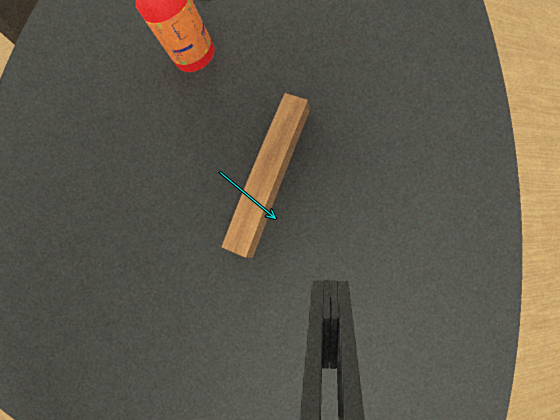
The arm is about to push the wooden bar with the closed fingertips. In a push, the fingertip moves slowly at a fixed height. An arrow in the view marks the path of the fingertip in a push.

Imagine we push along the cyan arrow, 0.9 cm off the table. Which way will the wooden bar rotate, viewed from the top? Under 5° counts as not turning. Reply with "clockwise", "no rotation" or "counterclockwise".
counterclockwise
